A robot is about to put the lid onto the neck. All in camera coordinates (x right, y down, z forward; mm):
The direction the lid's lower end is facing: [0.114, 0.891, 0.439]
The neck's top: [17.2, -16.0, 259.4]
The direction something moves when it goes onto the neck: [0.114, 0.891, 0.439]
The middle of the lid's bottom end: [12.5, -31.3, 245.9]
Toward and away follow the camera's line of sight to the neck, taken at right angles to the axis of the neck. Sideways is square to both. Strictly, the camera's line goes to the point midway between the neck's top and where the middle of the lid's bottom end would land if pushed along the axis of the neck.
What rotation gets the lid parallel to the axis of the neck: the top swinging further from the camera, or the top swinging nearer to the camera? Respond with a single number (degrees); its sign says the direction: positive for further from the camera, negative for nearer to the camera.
0

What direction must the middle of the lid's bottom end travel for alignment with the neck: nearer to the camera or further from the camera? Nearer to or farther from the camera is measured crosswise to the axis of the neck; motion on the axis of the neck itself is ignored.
Further

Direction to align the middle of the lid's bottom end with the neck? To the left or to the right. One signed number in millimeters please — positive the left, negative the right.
-2.3
